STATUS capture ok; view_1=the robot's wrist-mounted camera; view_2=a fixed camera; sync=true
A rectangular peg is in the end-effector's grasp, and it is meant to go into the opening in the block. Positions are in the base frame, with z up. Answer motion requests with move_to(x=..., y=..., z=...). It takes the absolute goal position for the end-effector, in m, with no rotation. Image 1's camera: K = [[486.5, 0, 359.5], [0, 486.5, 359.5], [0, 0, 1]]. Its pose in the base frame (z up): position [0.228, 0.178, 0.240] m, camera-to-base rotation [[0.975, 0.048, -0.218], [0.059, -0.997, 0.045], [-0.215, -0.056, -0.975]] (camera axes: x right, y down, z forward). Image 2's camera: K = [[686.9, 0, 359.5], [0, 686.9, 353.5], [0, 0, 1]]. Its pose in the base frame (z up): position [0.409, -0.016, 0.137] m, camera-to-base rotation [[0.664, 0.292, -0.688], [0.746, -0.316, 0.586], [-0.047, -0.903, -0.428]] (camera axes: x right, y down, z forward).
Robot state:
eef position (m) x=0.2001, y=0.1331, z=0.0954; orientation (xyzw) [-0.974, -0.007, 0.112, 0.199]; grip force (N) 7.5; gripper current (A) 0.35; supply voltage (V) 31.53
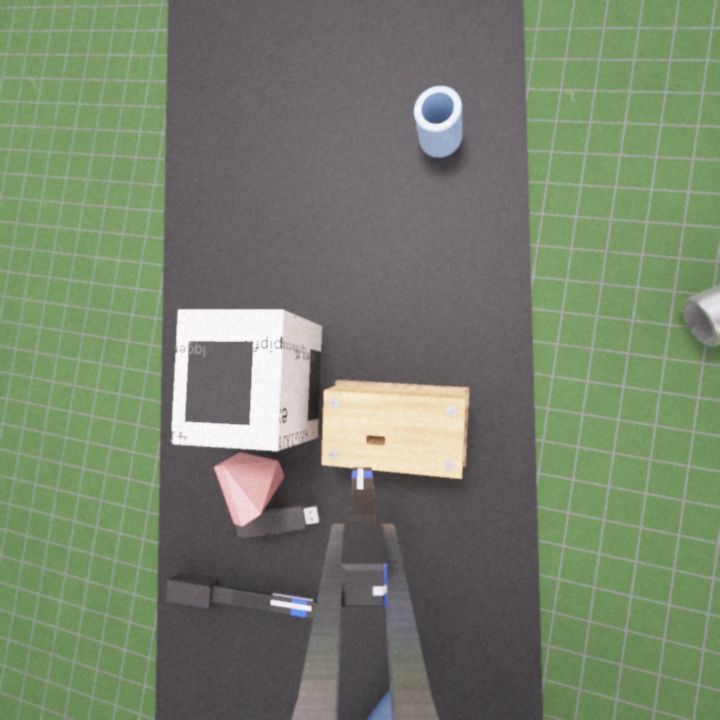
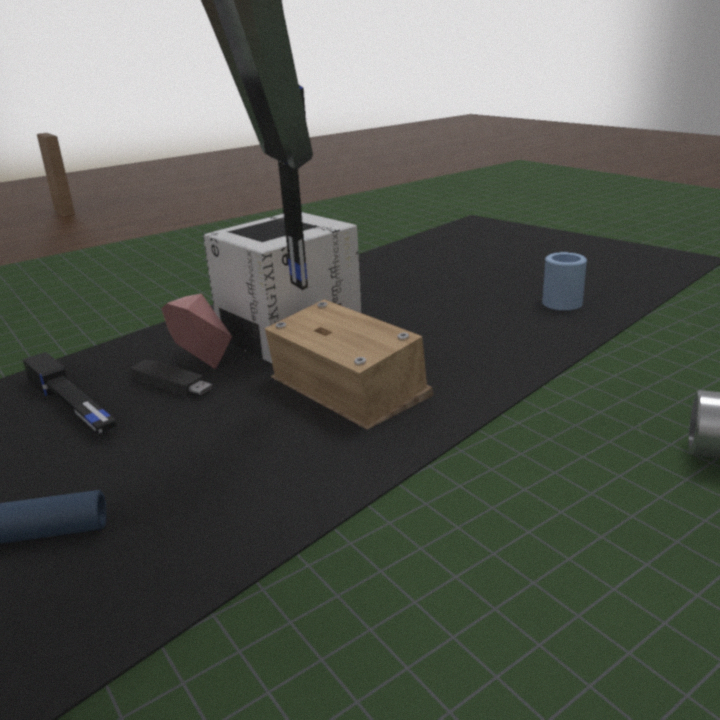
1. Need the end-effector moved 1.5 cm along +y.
move_to(x=0.2001, y=0.1481, z=0.0954)
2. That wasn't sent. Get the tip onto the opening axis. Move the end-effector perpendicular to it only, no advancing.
move_to(x=0.2007, y=0.1404, z=0.0962)
